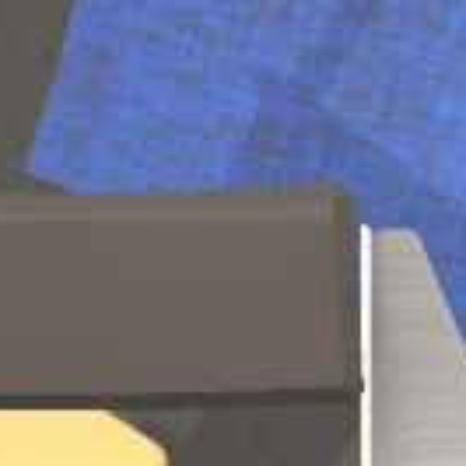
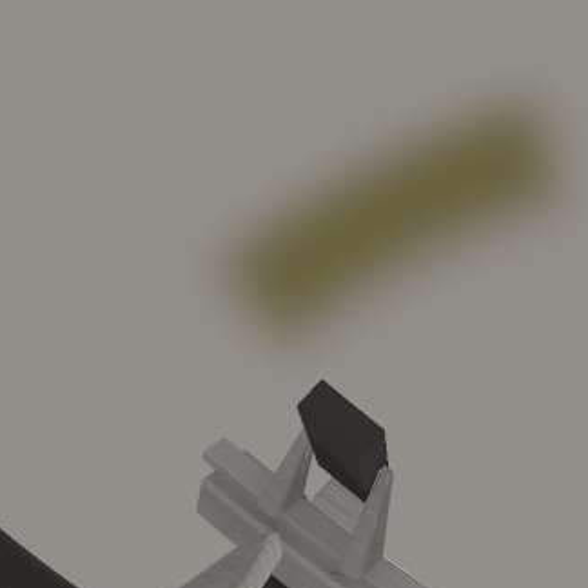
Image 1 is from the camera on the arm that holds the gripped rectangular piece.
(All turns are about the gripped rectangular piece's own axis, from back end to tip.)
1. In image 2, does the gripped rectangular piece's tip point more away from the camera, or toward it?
Toward
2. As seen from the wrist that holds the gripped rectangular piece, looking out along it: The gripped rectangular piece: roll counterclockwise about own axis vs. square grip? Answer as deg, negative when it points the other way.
3
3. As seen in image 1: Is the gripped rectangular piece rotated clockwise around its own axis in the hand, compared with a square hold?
No
